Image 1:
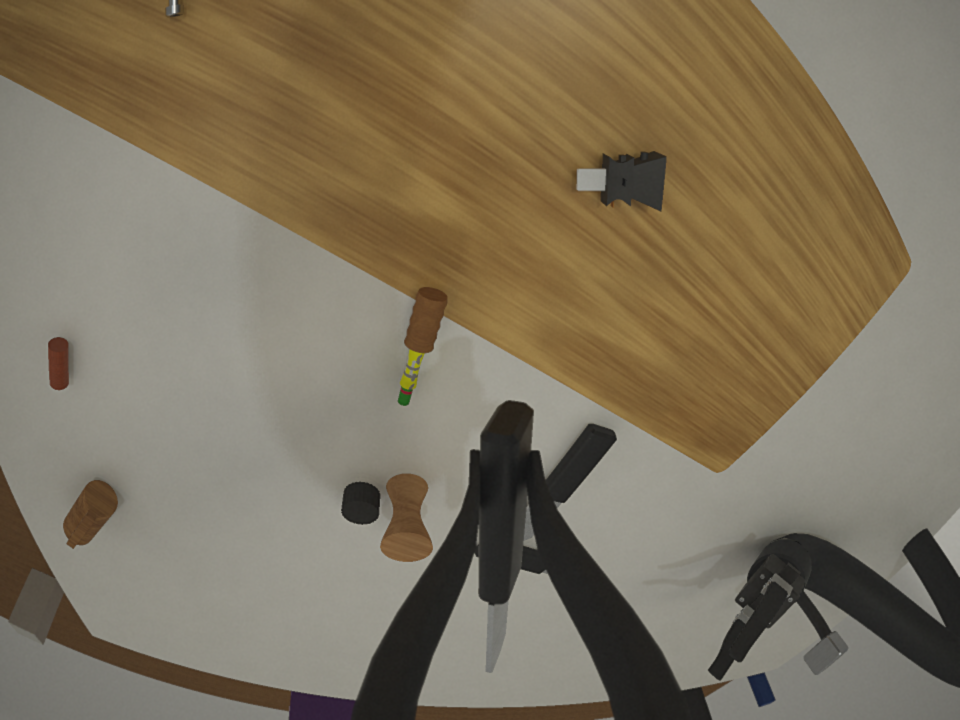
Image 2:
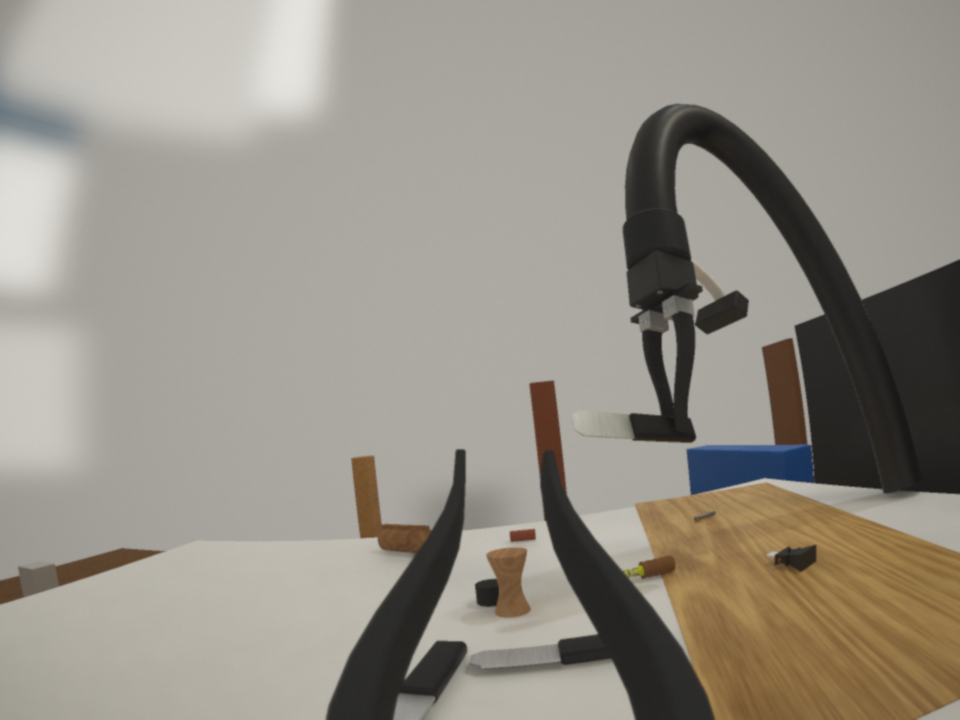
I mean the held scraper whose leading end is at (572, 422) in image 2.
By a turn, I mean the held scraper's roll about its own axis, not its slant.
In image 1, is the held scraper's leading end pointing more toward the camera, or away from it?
Away
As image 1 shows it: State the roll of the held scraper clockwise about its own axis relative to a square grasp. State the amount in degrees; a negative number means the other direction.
+18
